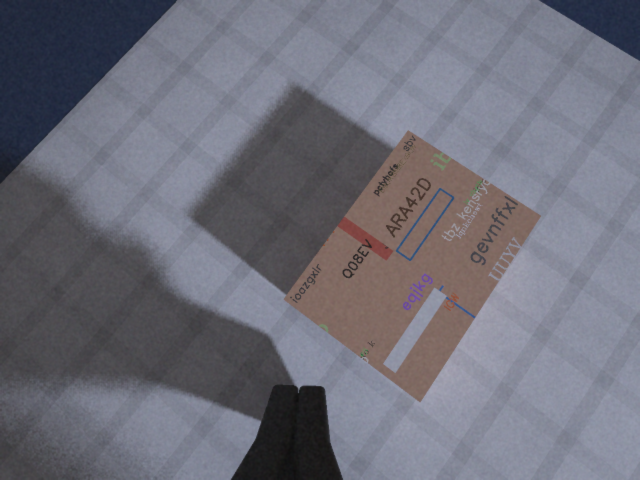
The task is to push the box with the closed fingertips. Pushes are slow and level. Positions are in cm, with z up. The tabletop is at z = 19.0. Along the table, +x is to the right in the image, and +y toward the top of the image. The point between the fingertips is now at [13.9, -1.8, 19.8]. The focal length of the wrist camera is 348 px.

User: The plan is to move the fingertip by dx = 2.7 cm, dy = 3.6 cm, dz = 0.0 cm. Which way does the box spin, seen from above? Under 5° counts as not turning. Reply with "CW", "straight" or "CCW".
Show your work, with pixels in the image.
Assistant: The push goes from [299, 410] to [371, 309].
In the image, it goes mostly up.
The center of mass is at [404, 261].
The push's line passes through the center of mass.
Pushing up, through the center of mass, slides it with almost no turn.
Answer: straight

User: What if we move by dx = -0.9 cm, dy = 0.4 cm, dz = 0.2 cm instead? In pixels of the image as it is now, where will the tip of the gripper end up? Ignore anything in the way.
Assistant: [274, 399]
